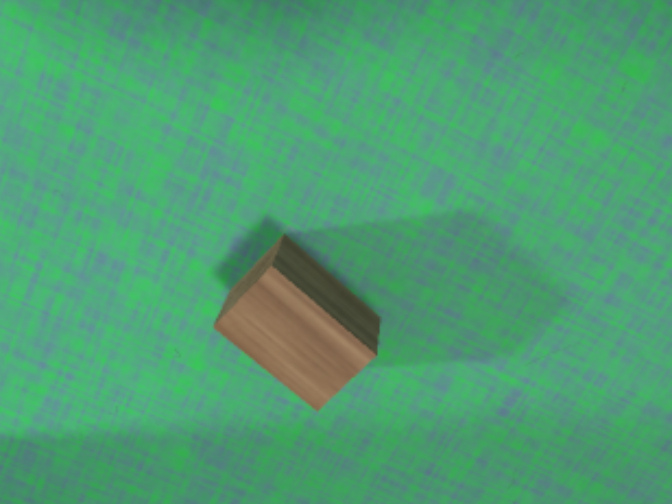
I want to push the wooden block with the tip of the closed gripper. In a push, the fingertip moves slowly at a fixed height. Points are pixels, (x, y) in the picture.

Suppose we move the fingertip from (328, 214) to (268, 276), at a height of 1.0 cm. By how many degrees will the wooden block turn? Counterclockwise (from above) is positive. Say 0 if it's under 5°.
32
